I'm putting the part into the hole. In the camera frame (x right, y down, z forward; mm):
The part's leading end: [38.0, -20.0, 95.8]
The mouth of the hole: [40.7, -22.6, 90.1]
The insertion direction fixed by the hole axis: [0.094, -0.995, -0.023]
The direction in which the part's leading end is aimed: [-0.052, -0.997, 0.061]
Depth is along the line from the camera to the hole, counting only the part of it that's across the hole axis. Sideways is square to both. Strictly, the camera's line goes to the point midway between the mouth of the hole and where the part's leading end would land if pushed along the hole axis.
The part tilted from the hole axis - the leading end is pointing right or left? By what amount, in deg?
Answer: 9.5° left

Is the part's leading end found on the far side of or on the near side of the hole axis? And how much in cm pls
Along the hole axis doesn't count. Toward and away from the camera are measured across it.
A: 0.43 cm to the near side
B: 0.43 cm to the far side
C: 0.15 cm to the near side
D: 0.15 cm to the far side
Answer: B

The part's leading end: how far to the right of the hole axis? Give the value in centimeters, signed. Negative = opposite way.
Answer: -0.44

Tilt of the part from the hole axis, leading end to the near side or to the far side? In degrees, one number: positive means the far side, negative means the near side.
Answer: 1.4
